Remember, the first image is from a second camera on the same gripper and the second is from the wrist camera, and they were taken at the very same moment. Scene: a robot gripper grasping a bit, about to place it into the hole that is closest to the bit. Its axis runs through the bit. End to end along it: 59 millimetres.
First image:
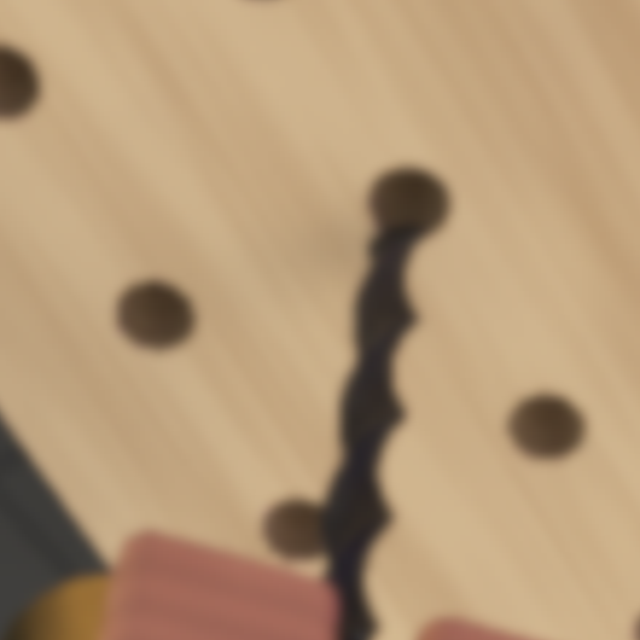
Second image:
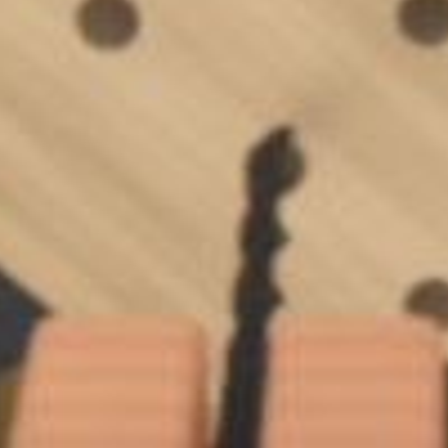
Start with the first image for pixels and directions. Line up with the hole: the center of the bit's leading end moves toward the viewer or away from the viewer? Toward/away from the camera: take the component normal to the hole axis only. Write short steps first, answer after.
The first image: leading end at [397, 239], hole at [409, 203]
The second image: leading end at [274, 141], hole at [275, 168]
Let g be the gap along the axis, d the offset away from the first image's camera, and s the offset to the right in the first image
s ≈ -0.4 mm
In the first image it looks 1.7 mm out along the axis: 0.51 g + 0.86 d = 1.7
In the second image it looks -1.6 mm out along the axis: 0.41 g - 0.86 d + 0.3 s = -1.6
Solving: g = 0.2 mm, d = 1.8 mm
Answer: toward
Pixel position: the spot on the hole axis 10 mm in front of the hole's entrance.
[395, 319]
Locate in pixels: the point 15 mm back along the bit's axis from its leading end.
[372, 416]
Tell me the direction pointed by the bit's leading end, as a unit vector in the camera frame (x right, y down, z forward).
[0.04, -0.65, 0.76]
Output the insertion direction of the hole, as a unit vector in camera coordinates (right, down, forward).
[0.03, -0.65, 0.76]
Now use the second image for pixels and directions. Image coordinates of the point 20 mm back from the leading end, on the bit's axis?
[260, 283]
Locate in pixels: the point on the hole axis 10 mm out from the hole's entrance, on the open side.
[267, 236]
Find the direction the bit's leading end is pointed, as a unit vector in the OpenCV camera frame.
[-0.01, -0.52, 0.85]
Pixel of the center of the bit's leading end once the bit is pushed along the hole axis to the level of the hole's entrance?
[274, 139]
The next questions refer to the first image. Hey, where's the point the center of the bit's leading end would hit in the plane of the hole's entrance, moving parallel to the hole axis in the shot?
[397, 237]
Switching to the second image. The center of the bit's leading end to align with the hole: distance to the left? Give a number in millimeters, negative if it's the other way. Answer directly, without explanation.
-0.3
